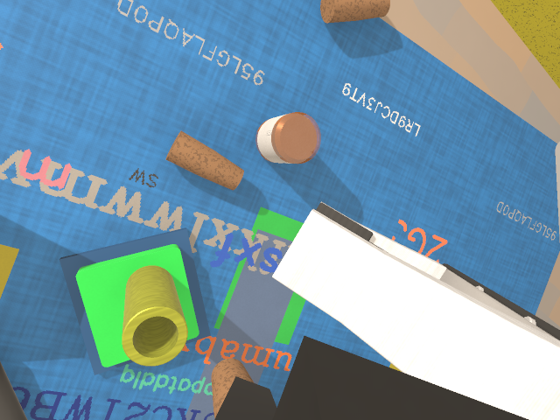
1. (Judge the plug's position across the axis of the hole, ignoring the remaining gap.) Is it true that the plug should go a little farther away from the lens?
No
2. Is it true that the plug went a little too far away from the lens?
Yes
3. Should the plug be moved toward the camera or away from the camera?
toward the camera
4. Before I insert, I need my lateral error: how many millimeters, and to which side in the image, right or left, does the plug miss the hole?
20.5 mm, right
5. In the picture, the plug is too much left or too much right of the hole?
Too much right
